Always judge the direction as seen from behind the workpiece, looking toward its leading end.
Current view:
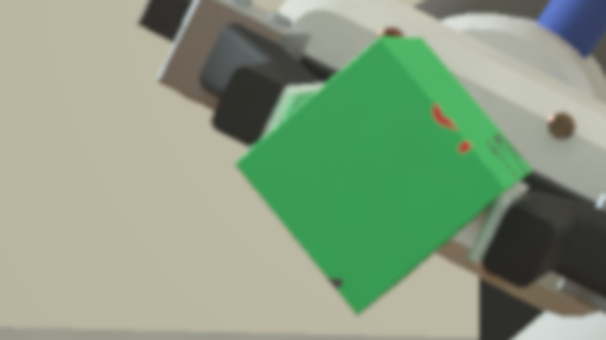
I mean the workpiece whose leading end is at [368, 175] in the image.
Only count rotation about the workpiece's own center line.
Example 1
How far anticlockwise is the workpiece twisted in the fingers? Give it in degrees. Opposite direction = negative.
23
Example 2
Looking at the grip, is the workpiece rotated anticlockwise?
yes
